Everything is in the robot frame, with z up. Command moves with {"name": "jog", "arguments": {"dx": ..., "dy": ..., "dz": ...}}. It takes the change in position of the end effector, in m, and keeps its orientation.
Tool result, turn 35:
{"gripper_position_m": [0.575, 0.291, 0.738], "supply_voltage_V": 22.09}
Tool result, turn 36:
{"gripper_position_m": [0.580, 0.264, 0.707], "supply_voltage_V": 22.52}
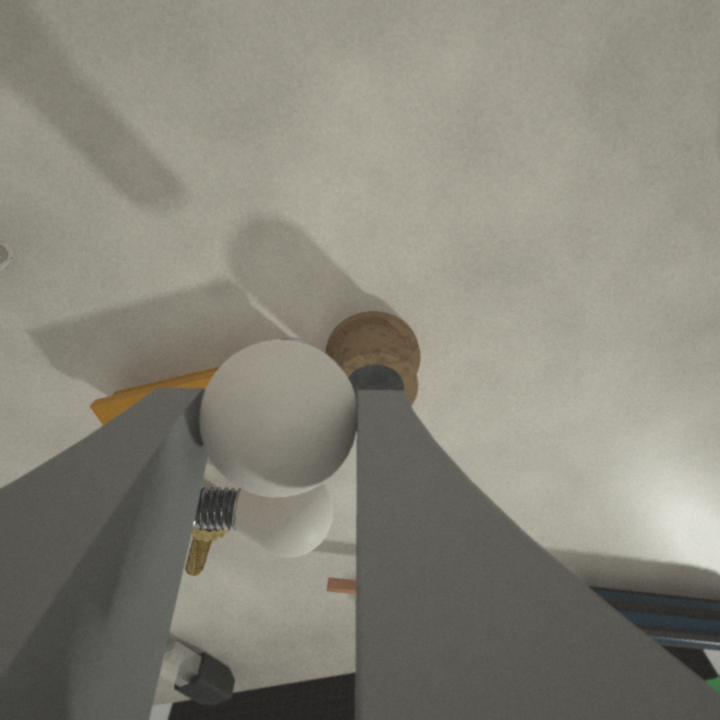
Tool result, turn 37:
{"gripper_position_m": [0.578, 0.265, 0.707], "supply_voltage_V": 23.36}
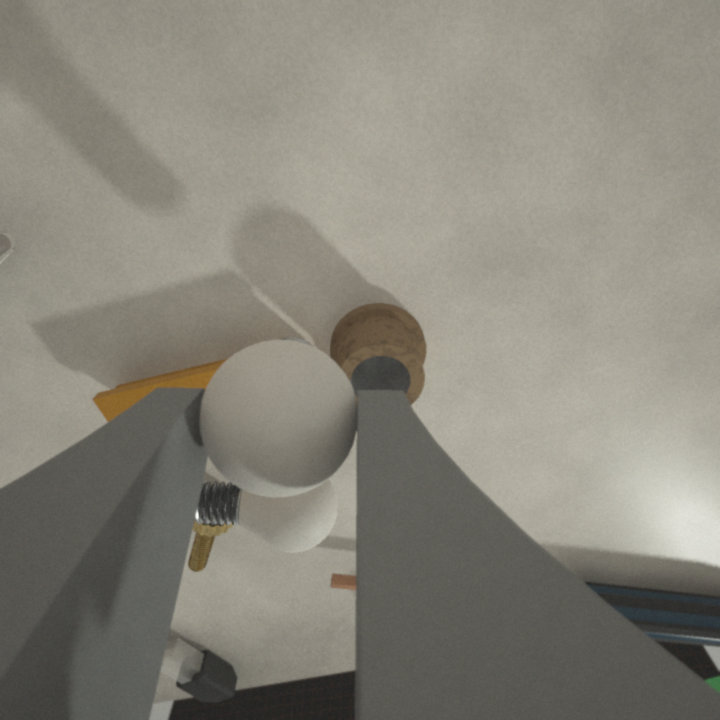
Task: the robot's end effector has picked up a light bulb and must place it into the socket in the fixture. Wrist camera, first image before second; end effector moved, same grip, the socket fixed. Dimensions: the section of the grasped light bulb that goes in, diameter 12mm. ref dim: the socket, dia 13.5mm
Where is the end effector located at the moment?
[0.578, 0.265, 0.707]
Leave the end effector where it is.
{"name": "jog", "arguments": {"dx": 0.000, "dy": 0.000, "dz": 0.000}}
